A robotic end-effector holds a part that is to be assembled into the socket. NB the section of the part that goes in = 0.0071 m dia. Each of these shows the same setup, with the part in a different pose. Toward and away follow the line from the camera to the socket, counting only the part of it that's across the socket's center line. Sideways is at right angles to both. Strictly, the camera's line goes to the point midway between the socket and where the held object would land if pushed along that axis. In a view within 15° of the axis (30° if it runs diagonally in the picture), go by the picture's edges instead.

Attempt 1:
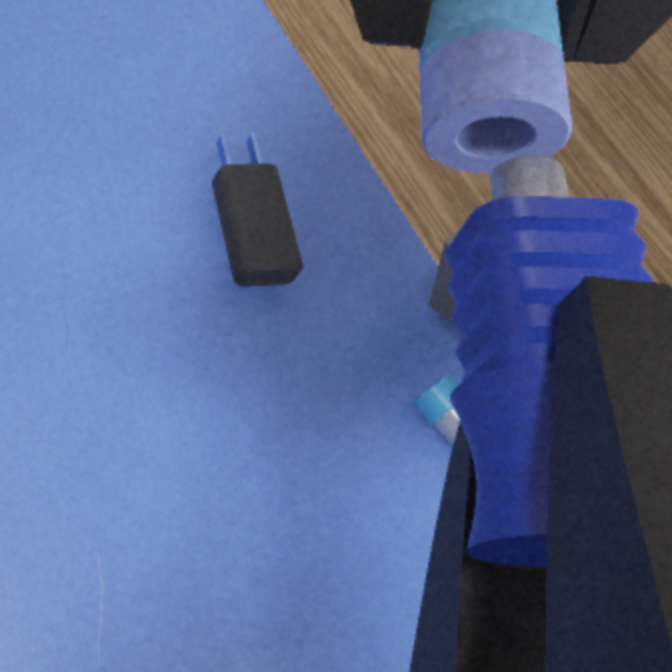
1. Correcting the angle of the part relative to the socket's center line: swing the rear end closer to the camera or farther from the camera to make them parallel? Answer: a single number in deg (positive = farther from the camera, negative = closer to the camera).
-2

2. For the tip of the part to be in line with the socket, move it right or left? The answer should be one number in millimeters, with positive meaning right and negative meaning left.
-3

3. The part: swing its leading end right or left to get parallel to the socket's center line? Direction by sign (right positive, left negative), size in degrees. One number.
3

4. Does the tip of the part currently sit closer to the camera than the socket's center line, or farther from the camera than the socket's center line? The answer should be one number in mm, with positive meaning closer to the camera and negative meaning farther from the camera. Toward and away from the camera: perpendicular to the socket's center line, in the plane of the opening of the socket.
-2

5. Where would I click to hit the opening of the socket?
(495, 138)

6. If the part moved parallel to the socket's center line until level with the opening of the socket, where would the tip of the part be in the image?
(523, 146)

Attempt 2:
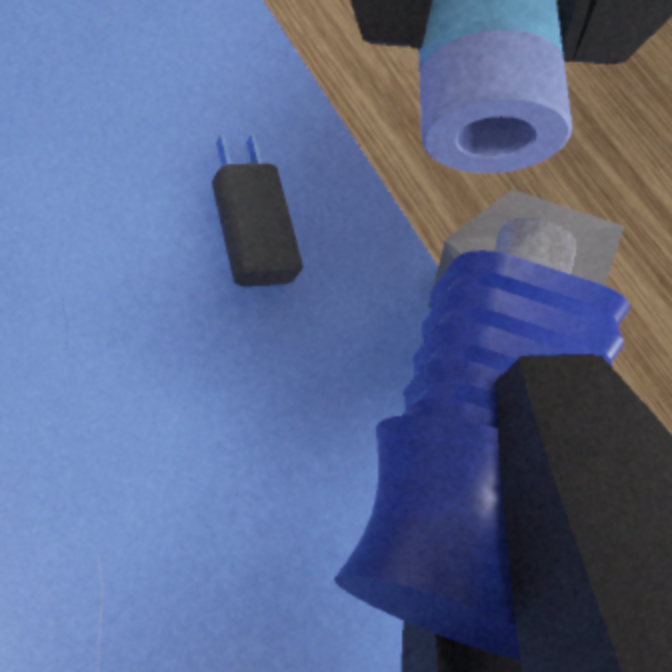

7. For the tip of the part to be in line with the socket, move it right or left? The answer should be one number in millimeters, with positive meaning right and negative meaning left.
-3

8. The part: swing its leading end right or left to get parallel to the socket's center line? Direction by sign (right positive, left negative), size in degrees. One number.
-15

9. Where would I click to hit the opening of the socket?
(495, 138)

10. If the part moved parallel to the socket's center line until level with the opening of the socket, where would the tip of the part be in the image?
(527, 140)

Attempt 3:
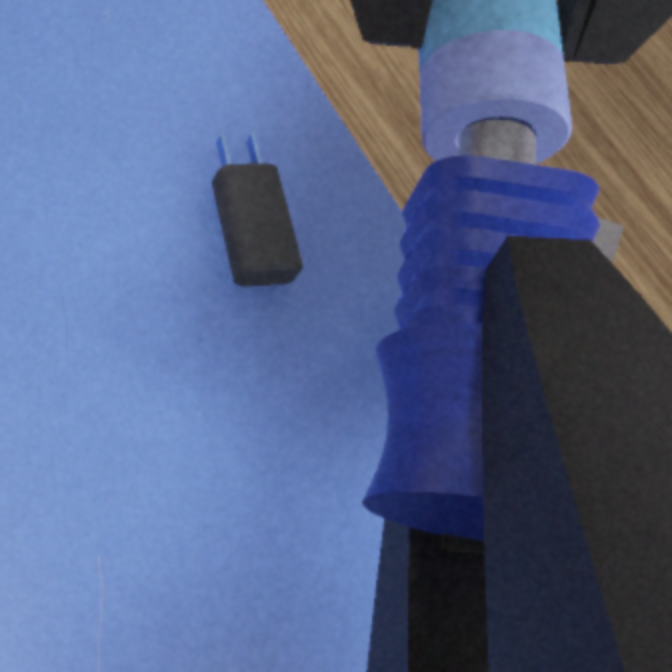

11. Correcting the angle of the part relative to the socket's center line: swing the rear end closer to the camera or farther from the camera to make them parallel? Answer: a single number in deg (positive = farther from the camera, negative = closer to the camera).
-2

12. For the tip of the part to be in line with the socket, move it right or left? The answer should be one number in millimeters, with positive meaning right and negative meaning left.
0

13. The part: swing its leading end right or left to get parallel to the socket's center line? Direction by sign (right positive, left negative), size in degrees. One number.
-5

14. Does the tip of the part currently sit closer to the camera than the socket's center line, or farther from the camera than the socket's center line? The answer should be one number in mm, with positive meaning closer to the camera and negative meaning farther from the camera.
4

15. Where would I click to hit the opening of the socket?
(495, 138)

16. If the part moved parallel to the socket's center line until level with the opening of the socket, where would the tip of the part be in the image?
(495, 117)

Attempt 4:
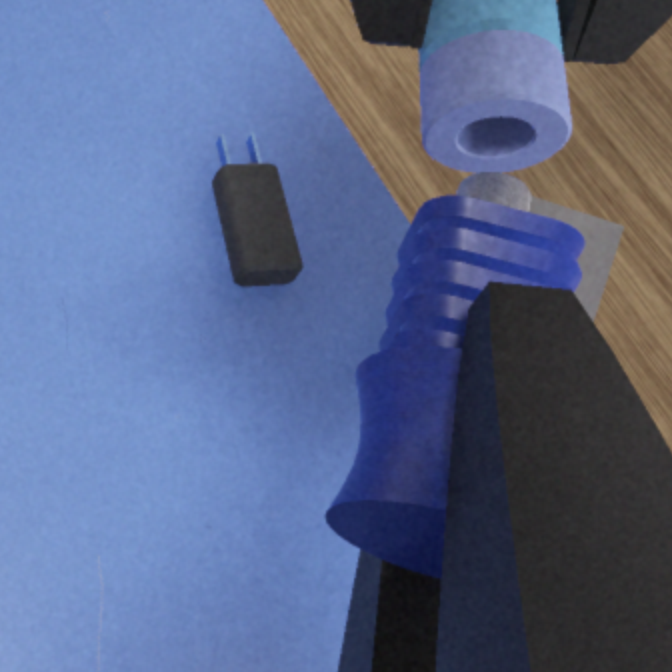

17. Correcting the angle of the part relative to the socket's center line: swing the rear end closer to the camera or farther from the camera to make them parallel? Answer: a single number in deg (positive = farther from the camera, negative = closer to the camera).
6

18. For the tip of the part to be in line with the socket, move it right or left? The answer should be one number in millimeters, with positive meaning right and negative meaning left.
1

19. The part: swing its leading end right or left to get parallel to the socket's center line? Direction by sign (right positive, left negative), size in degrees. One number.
-10

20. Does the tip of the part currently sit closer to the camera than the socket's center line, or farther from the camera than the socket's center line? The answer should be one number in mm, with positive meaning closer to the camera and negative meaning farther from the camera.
-2

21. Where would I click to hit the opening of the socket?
(495, 138)

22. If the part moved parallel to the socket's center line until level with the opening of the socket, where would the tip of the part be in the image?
(490, 150)

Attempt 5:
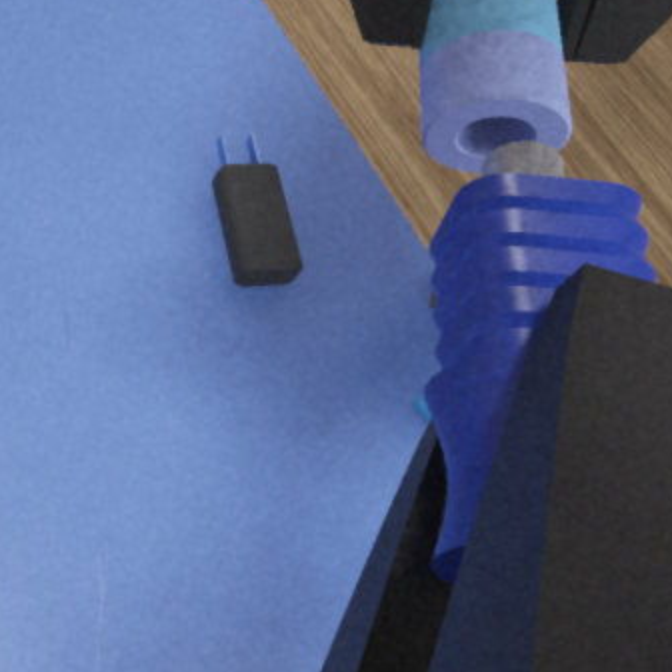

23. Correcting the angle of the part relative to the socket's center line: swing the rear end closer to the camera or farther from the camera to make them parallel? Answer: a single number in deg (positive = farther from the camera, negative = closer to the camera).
4

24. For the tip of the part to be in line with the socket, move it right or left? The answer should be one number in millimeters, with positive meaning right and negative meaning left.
-2

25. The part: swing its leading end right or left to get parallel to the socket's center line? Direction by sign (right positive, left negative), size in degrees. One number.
1

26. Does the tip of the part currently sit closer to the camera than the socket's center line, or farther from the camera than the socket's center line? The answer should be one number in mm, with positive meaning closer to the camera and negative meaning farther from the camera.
6

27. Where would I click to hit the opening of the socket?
(495, 138)

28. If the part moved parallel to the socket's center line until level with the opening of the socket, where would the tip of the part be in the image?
(514, 100)

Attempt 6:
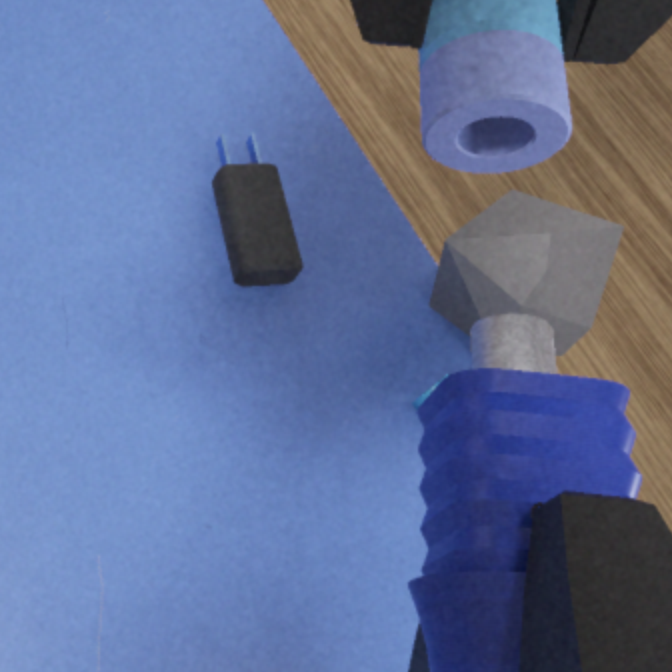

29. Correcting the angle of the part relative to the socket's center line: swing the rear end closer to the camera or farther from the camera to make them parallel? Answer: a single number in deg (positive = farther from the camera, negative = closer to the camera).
0

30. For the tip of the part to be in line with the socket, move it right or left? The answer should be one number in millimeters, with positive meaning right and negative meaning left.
0

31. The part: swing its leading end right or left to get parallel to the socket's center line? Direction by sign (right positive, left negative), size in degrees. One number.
0

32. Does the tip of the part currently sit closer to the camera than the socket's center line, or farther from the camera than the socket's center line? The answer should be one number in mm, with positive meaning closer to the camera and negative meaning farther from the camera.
0

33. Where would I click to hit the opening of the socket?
(495, 138)

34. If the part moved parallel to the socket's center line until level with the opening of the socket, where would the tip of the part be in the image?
(495, 138)

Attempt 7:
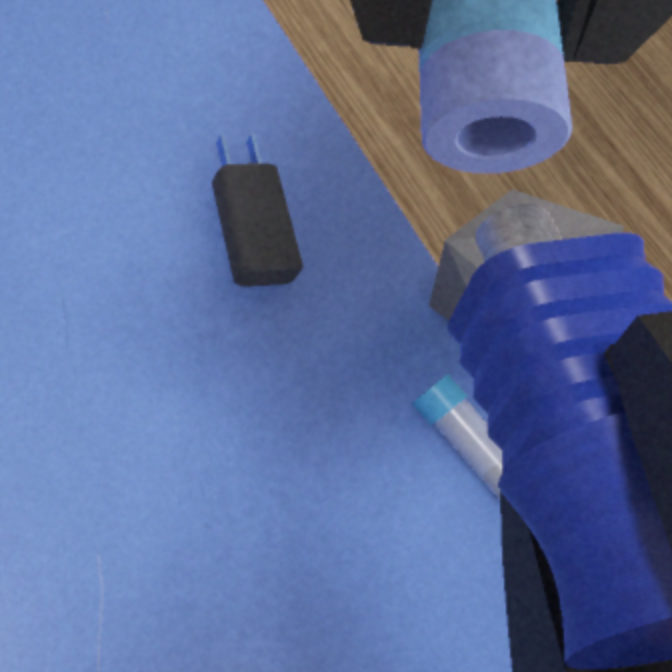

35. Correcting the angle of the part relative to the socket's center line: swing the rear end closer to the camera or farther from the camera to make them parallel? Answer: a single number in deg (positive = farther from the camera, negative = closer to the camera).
3

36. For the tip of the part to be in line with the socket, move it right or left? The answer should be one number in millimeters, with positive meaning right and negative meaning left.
-1

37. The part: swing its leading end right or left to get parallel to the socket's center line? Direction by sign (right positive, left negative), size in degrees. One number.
16

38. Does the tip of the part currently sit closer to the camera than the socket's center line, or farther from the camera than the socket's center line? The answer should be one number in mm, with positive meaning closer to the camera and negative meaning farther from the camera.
2

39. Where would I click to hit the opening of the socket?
(495, 138)

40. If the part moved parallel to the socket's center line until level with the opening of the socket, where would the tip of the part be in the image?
(502, 127)

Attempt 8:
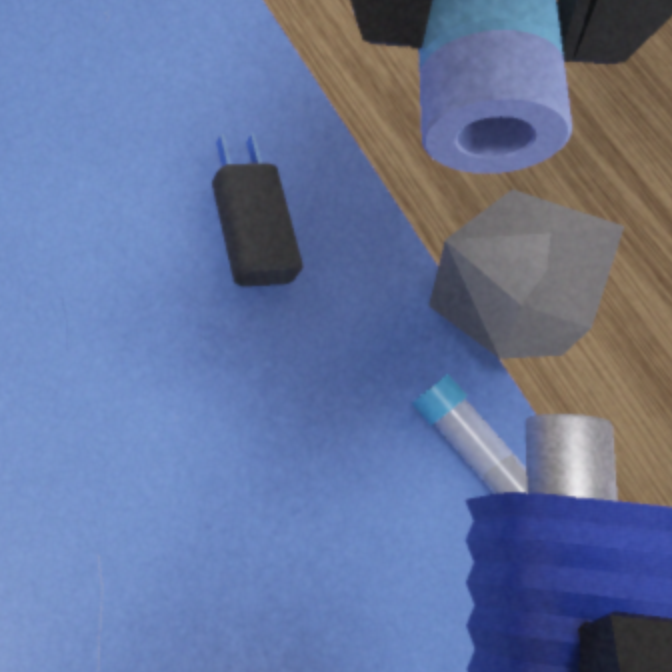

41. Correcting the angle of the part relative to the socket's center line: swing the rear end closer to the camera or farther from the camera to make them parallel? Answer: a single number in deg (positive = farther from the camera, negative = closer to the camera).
-8

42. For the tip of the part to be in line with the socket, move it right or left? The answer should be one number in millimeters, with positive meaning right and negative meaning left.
-4

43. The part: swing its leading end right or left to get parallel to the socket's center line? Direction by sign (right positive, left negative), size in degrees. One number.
-3

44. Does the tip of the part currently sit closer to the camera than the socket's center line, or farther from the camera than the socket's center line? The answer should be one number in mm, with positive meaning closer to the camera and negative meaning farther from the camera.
-2

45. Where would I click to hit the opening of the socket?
(495, 138)

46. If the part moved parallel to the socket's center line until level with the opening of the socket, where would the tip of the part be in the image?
(538, 145)
